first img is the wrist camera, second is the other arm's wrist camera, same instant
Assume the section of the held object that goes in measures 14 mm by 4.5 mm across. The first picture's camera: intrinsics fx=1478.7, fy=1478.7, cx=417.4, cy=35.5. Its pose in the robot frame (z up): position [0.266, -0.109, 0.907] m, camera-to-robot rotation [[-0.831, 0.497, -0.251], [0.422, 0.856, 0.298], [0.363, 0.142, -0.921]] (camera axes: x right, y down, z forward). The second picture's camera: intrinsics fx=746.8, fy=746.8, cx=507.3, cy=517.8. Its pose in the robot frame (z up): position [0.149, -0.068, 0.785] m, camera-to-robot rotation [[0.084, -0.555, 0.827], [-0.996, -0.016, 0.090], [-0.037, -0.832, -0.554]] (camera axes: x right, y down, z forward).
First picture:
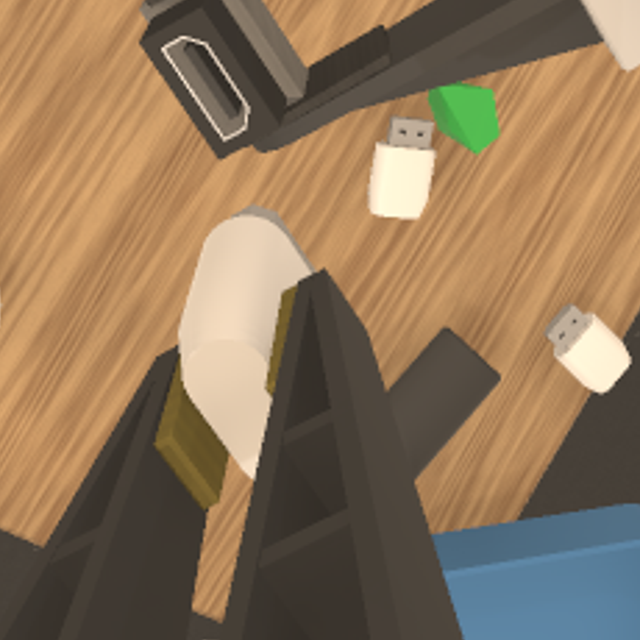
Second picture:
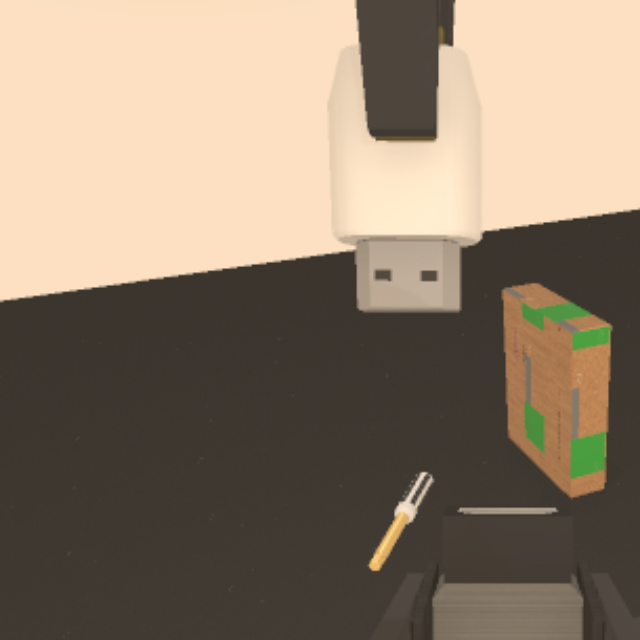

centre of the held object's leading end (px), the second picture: (409, 310)
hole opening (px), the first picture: (210, 85)
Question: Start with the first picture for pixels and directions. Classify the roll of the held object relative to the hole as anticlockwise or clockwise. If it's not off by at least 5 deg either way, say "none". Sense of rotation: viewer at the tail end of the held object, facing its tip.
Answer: none
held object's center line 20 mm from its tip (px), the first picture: (265, 347)
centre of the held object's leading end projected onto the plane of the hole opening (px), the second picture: (413, 517)
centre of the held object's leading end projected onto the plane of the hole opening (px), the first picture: (301, 150)
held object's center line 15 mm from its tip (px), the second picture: (406, 194)
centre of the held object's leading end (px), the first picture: (282, 254)
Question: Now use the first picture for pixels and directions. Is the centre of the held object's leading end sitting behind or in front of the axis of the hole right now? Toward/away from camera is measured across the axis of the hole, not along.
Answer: behind
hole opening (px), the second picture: (507, 511)
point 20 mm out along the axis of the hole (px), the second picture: (507, 376)
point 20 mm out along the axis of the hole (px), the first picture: (187, 147)
